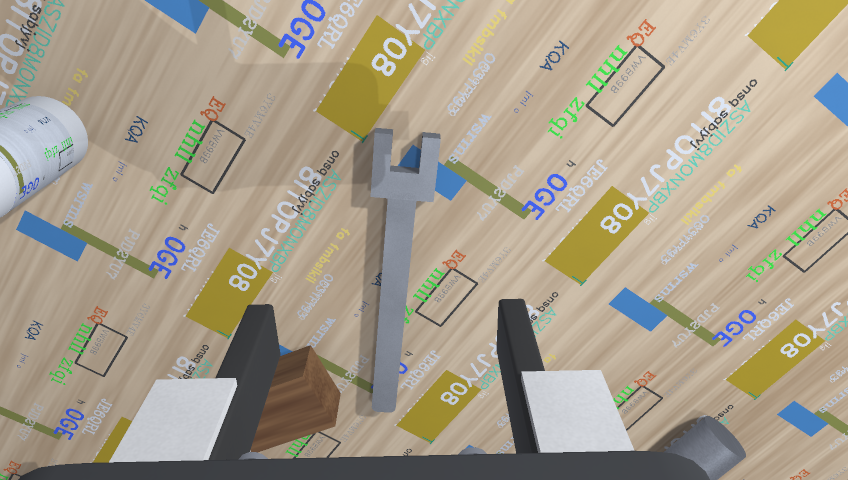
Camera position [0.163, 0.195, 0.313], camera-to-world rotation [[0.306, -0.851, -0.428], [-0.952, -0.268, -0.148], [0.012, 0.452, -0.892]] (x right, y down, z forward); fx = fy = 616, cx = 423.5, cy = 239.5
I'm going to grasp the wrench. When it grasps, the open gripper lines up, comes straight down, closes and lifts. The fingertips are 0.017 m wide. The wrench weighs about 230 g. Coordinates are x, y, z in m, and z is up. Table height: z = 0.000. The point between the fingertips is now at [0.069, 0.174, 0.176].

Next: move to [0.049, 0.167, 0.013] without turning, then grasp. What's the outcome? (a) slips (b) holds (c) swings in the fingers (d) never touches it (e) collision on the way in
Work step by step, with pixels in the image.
Open fingertips: [345, 180] and [458, 178]
Their height above the table: 0.013 m
Way in: clear.
Between the pads: nothing. They close 0.004 m short of it.
Answer: d

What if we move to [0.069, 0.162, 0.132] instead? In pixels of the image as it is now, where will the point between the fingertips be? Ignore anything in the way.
[425, 259]

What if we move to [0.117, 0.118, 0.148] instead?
[624, 187]

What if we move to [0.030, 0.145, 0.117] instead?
[436, 338]
